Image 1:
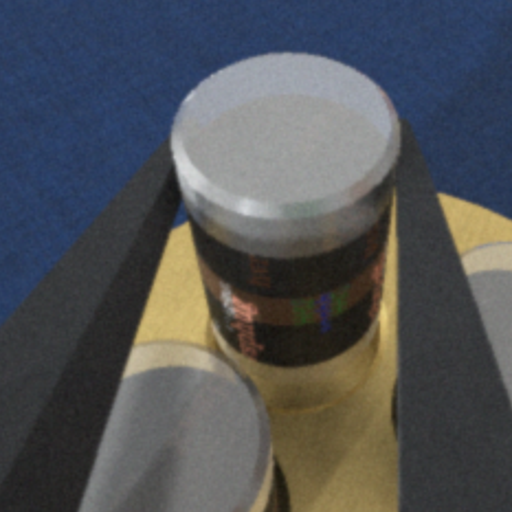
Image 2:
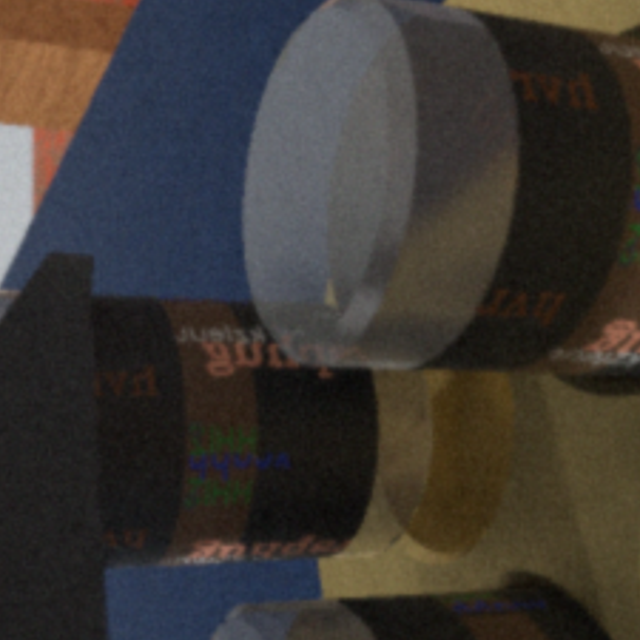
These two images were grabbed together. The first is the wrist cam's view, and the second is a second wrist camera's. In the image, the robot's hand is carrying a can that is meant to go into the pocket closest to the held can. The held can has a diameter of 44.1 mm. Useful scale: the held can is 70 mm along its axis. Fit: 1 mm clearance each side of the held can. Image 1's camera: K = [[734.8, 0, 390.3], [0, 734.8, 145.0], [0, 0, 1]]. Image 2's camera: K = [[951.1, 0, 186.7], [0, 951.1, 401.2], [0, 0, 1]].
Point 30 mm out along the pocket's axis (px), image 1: [296, 265]
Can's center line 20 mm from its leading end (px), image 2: [266, 430]

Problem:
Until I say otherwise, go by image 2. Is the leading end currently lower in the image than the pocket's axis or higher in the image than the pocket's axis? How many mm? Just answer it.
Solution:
1 mm lower
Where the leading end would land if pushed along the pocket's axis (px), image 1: [297, 329]
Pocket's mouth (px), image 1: [298, 325]
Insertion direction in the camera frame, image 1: [-0.08, 0.67, 0.74]

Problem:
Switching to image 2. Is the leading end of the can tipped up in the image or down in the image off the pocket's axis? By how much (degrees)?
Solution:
1° up
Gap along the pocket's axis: 12 mm
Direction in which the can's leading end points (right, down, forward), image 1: [-0.07, 0.67, 0.74]
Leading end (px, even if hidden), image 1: [296, 306]

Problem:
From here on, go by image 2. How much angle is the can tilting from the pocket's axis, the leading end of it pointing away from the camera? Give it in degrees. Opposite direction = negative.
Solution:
0
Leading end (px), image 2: [370, 429]
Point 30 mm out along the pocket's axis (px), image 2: [275, 424]
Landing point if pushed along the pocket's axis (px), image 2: [429, 430]
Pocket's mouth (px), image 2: [426, 426]

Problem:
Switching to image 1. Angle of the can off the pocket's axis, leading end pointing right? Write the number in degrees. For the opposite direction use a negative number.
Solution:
1
